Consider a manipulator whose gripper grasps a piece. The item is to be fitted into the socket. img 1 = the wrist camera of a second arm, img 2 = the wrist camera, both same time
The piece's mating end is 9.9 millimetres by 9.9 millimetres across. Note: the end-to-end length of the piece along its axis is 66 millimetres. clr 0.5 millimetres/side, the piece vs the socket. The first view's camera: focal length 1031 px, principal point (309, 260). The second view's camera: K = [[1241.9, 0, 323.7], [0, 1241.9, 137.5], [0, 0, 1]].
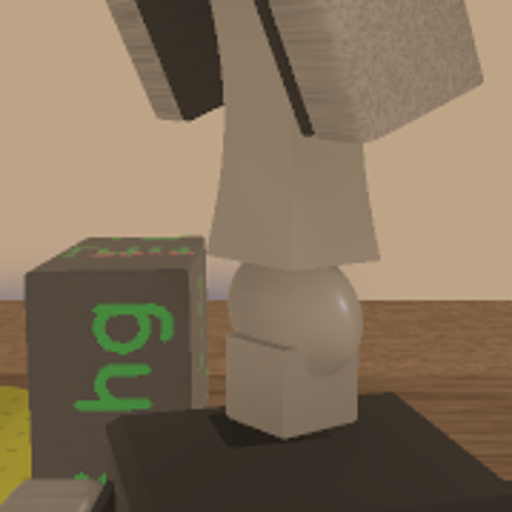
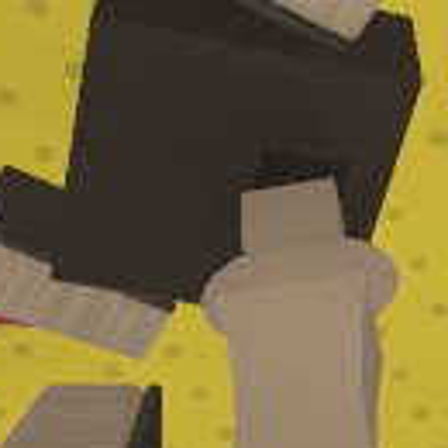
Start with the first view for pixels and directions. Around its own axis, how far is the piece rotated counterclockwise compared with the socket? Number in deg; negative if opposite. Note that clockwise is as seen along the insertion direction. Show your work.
Across its tip, its midline runs from (255, 428) to (325, 411)
Matched to the socket, that would run from (247, 423) to (333, 416)
So it's rolled about 23° counterclockwise
Answer: +23

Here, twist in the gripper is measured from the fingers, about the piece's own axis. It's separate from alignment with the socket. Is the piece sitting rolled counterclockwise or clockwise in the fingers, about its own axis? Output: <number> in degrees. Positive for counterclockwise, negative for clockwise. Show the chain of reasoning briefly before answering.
Across its tip, its midline runs from (255, 428) to (325, 411)
Square in the fingers, that would run from (251, 426) to (329, 413)
So it's rolled about 10° counterclockwise
Answer: +10

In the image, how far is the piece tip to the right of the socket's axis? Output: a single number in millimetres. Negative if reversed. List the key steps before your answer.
Tip at (291, 419), socket at (267, 425)
Gap along the axis ≈ 0.4 mm
Pushed straight in, it lands at (291, 423)
Its miss has a component of 23.6 px right
Scale that way ≈ 9.5 px/mm
Offset = 23.6 / 9.5 = 2.5 mm
Answer: +2.5

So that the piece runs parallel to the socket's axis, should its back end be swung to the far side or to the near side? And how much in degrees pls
Near side, 2°
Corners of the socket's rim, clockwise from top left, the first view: (206, 414), (302, 405), (332, 438), (228, 448)
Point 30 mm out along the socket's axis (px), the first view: (266, 138)
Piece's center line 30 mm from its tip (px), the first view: (292, 133)
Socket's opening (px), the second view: (300, 198)
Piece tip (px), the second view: (296, 219)
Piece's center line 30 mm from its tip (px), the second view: (307, 427)
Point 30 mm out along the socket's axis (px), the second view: (302, 398)
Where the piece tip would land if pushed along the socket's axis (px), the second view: (296, 217)
